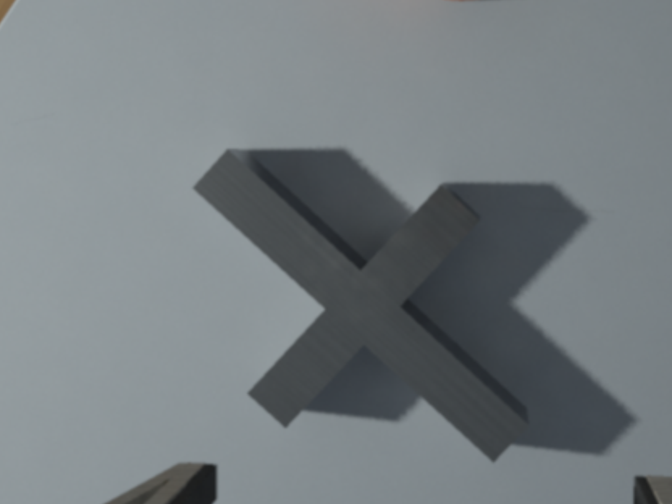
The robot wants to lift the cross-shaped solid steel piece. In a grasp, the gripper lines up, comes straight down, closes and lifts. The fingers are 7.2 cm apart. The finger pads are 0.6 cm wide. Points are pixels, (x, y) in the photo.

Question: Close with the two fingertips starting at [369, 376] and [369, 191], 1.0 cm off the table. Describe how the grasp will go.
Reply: It's held firmly, and lifts cleanly.
